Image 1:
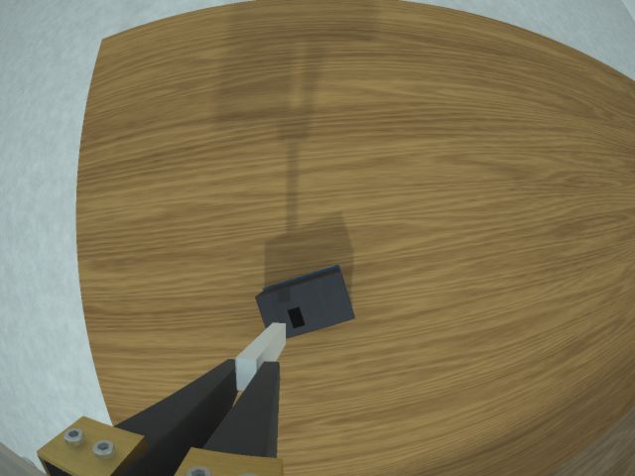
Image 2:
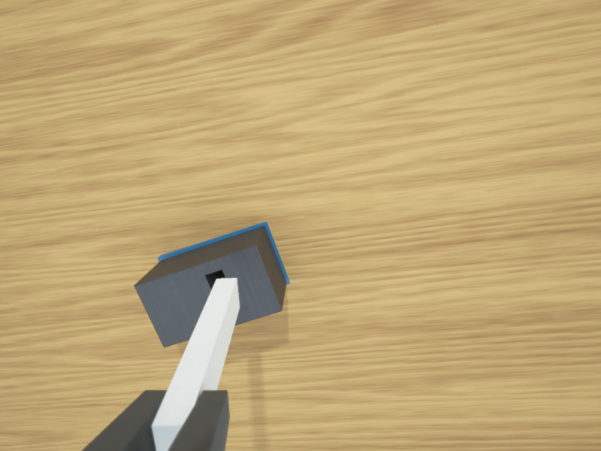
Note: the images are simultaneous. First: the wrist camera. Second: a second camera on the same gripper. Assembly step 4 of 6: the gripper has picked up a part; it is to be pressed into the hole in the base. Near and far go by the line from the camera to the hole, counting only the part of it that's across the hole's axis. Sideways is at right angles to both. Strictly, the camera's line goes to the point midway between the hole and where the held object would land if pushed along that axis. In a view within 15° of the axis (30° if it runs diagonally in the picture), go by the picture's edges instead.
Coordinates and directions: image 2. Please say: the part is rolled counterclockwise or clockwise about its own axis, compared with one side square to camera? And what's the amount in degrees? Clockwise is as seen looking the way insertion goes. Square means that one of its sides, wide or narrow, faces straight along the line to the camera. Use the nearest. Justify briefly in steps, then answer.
Across its tip, its midline runs from (218, 293) to (238, 292)
Square to the camera, that would run from (218, 290) to (237, 296)
So it's rolled about 22° counterclockwise
=> counterclockwise, 22 degrees
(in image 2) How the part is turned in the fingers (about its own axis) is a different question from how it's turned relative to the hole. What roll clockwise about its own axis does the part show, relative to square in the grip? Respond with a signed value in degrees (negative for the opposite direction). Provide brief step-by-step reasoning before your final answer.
Across its tip, its midline runs from (218, 293) to (238, 292)
Square in the fingers, that would run from (218, 293) to (238, 292)
So it's rolled about 0°
=> 0
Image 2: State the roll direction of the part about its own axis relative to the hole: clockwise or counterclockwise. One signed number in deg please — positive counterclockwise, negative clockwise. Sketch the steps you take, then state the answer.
Across its tip, its midline runs from (218, 293) to (238, 292)
Matched to the hole, that would run from (219, 296) to (237, 290)
So it's rolled about 17° clockwise
=> -17
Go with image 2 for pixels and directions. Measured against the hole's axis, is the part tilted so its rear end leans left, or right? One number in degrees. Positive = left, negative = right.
-3
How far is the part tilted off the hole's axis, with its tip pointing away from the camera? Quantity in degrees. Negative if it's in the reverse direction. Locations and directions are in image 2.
-3
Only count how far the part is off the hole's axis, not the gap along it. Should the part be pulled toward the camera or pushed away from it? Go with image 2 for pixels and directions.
pushed
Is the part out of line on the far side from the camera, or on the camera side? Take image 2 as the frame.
On the camera side, 9.7 mm.
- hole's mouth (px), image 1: (296, 317)
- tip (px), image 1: (279, 333)
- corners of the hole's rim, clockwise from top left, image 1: (287, 310), (299, 306), (305, 325), (293, 328)
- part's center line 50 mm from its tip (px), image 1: (262, 354)
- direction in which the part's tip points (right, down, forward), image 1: [0.04, 0.10, 0.99]
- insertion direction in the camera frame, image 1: [0.01, 0.03, 1.00]
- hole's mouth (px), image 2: (219, 285)
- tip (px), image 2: (228, 293)
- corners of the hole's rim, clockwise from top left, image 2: (204, 275), (222, 269), (233, 295), (216, 301)
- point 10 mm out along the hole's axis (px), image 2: (214, 293)
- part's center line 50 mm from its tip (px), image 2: (202, 367)
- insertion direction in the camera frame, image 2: [0.03, -0.25, 0.97]
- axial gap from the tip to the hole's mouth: 22.4 mm
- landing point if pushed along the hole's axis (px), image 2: (237, 274)
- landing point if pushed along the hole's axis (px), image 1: (283, 324)
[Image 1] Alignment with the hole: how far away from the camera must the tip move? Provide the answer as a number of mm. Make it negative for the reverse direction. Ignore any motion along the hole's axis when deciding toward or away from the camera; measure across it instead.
-9.0
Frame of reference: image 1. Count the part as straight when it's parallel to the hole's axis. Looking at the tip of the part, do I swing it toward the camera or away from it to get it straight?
Toward
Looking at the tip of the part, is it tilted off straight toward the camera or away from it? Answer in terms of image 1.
Away
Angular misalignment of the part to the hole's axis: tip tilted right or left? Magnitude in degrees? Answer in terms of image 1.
right, 3 degrees
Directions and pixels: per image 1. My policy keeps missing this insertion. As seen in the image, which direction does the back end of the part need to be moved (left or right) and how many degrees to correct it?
Right, 3 degrees
